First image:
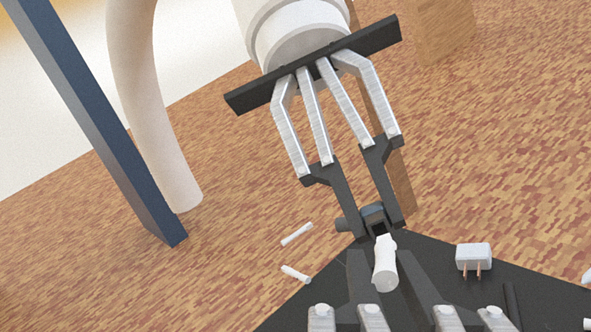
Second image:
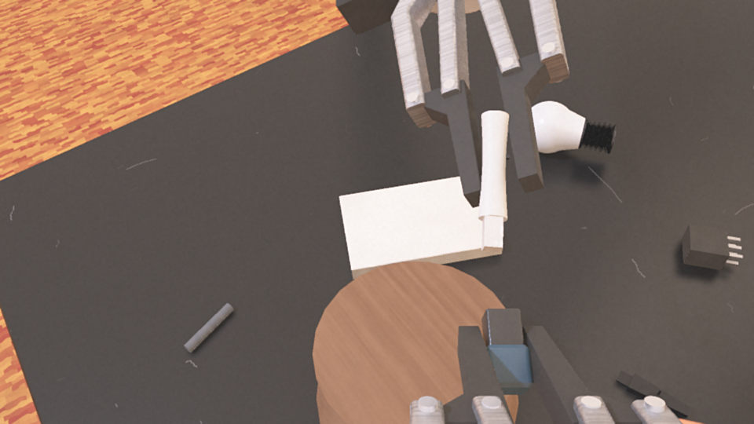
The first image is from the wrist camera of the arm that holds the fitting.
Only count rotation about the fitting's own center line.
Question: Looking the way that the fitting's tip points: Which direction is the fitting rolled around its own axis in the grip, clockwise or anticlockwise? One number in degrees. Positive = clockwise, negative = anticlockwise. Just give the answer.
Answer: -24.5
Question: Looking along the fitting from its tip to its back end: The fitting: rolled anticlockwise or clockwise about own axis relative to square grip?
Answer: clockwise
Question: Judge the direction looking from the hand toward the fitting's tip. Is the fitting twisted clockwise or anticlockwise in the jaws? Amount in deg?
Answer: 24.5° anticlockwise
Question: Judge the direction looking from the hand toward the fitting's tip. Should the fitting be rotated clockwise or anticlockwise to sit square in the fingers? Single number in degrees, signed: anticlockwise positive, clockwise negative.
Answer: -24.5
